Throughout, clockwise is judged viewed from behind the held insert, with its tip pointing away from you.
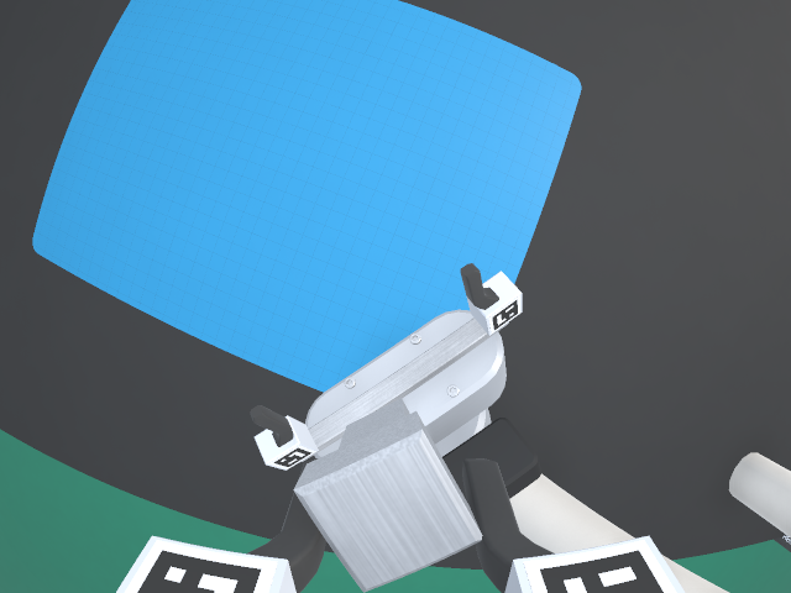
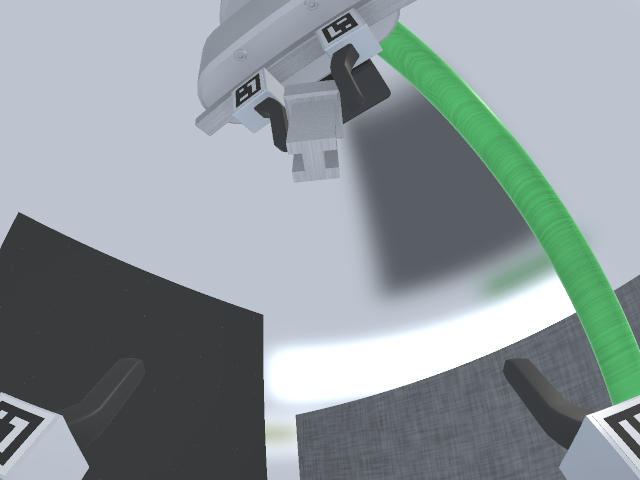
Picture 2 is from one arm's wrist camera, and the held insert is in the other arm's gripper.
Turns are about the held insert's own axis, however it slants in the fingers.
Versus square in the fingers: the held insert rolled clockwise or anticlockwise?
anticlockwise
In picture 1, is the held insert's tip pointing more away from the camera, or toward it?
away
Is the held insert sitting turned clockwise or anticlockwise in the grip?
anticlockwise
